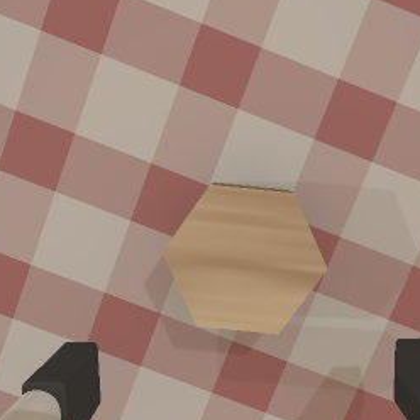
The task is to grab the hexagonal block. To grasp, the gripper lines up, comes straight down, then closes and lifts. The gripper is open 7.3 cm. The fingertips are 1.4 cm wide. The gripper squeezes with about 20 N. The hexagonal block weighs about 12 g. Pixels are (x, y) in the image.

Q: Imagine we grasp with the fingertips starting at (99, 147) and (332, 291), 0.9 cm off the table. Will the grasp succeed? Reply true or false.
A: true
